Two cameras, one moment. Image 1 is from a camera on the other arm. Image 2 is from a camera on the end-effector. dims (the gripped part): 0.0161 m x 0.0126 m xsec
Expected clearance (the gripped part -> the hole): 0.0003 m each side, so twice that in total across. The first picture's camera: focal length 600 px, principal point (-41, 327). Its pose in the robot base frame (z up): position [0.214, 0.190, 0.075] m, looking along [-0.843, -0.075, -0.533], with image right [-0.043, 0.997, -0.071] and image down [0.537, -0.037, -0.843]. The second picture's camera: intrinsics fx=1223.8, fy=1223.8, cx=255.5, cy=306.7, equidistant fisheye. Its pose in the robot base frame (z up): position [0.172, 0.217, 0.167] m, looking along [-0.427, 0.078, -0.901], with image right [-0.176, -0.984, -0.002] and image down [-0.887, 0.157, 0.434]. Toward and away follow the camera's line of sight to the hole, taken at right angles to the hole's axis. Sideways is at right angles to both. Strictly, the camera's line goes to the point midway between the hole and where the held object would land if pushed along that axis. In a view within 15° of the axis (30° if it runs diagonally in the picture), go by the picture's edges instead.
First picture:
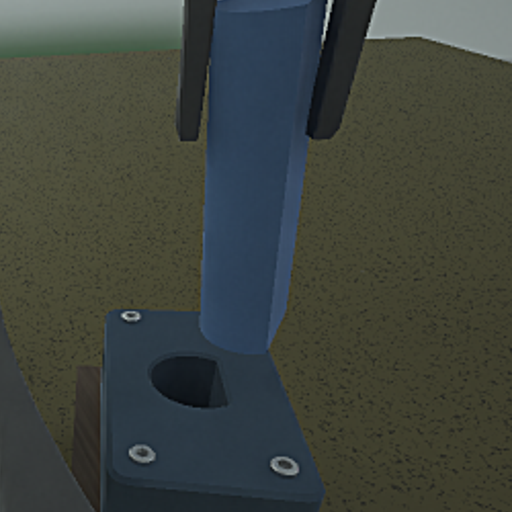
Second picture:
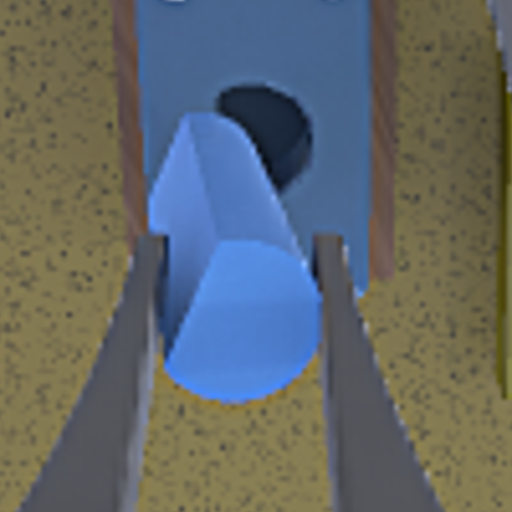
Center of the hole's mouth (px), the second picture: (252, 141)
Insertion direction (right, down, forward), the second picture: [0.00, -0.43, 0.90]
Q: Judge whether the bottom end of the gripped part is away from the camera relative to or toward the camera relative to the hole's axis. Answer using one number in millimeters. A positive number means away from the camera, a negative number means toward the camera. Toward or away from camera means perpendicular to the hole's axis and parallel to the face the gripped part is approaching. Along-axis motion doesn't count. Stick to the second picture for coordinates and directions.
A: 1
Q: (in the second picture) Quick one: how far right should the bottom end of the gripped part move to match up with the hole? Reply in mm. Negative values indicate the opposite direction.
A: 7
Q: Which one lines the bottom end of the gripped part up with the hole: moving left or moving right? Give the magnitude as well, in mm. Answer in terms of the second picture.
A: Right, 7 mm
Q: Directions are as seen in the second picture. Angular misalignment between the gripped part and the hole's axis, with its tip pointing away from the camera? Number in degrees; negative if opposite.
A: 5
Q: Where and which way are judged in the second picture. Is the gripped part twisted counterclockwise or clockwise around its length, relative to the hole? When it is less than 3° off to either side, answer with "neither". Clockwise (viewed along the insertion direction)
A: Clockwise
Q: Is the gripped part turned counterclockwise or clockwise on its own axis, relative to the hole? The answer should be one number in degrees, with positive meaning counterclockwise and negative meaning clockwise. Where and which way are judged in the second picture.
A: -25
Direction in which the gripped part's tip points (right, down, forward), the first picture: [0.20, 0.80, 0.56]
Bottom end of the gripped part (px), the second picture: (198, 170)
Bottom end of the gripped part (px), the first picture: (248, 326)
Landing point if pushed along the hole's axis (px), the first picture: (236, 380)
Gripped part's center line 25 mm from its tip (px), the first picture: (260, 196)
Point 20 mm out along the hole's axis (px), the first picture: (212, 286)
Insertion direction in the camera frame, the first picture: [0.07, 0.84, 0.53]
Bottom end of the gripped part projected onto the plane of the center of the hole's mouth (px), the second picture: (202, 142)
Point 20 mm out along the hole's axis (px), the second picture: (252, 190)
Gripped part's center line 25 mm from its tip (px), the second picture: (213, 228)
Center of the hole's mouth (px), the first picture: (196, 377)
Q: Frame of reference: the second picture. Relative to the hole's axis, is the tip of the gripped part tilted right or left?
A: Left
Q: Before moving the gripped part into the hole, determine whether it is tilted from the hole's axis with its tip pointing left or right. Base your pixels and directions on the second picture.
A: Left
